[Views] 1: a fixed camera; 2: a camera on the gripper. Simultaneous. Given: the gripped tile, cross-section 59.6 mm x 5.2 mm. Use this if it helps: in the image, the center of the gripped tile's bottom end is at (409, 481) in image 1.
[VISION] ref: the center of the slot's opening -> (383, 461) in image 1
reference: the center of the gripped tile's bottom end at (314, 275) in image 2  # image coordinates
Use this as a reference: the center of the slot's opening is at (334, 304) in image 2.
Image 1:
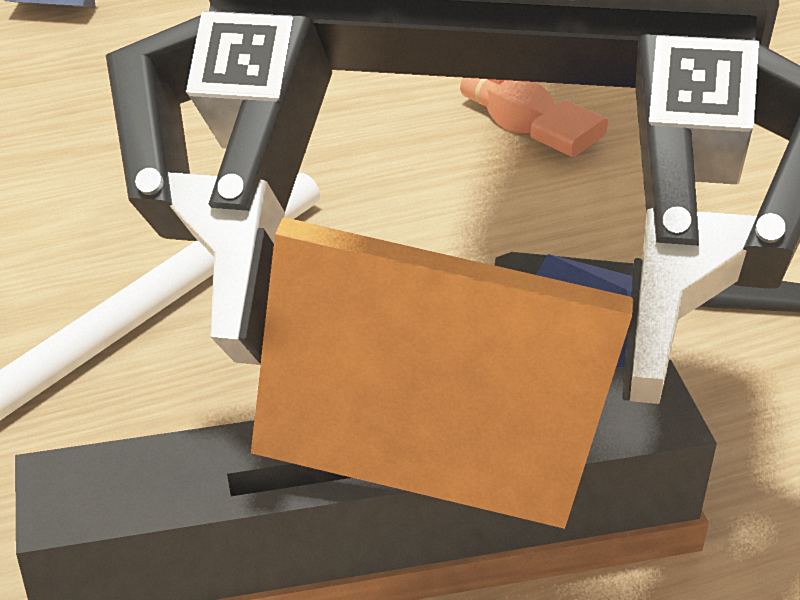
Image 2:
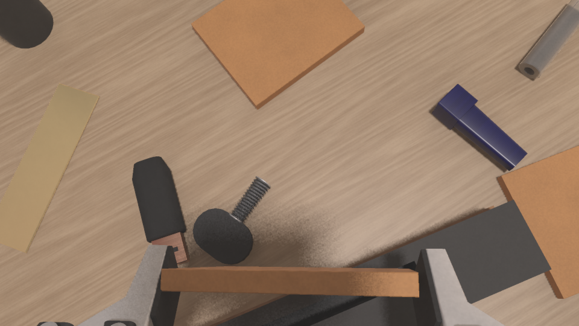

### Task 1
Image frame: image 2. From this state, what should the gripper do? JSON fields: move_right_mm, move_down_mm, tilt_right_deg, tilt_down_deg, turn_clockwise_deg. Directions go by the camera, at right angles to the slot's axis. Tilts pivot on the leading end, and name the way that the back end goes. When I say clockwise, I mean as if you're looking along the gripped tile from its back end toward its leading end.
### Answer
{"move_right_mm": 6.4, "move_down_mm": 9.3, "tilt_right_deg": 7, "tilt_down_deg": -4, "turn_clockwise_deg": -23}
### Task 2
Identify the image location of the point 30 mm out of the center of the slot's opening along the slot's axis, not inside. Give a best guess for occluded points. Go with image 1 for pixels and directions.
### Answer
(384, 346)
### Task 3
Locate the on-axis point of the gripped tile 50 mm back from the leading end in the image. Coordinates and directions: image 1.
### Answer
(454, 267)
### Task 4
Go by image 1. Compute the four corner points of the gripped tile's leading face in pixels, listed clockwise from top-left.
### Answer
(258, 435), (567, 509), (564, 529), (250, 453)
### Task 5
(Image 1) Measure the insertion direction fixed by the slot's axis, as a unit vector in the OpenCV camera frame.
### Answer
[-0.01, 0.77, 0.64]
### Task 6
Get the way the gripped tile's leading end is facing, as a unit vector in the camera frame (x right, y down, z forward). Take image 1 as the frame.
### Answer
[-0.14, 0.78, 0.60]
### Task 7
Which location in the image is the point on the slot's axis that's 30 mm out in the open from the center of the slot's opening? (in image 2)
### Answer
(337, 307)
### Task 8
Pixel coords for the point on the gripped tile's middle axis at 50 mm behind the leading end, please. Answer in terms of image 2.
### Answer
(283, 282)
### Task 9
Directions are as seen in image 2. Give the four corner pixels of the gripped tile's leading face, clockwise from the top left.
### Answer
(226, 266), (408, 268), (409, 285), (226, 282)
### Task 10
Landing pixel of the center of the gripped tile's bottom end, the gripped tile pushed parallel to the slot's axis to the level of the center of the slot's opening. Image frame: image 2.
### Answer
(314, 276)
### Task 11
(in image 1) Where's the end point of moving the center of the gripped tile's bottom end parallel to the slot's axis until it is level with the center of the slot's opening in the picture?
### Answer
(408, 501)
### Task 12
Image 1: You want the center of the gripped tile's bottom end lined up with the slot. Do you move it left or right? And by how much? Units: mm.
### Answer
Left, 4.8 mm
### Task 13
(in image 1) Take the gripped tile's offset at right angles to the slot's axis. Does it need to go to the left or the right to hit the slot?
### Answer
left
